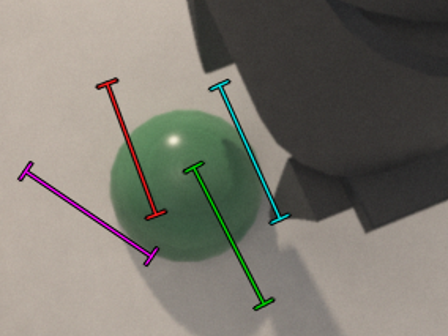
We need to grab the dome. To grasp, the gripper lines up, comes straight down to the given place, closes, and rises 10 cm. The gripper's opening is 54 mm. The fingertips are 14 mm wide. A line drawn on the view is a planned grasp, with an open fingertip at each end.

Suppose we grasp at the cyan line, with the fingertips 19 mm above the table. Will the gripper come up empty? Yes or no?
Yes
